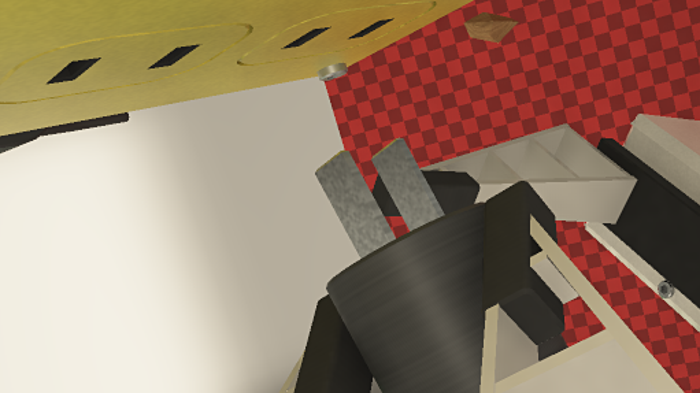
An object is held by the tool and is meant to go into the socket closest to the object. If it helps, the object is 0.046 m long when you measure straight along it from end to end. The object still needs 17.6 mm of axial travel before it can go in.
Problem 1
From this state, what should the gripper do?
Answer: Swing the object's tail end 8.9° left and 9.5° to the far side, pivoting on its tip. Twist it 8.3° counterclockwise, as seen from its tail end. Shift the object 0.003 m right and 0.002 m to the far side. Then slide it straight in.

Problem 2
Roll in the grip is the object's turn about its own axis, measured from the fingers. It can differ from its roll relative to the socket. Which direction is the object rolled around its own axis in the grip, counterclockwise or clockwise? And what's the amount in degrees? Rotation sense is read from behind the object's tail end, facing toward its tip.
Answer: Counterclockwise, 13.7°
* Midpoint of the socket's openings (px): (339, 33)
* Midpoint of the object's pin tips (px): (359, 153)
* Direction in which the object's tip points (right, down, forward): [-0.48, -0.88, 0.01]
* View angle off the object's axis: 77.7°
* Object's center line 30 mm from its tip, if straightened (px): (426, 341)
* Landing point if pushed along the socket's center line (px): (317, 36)
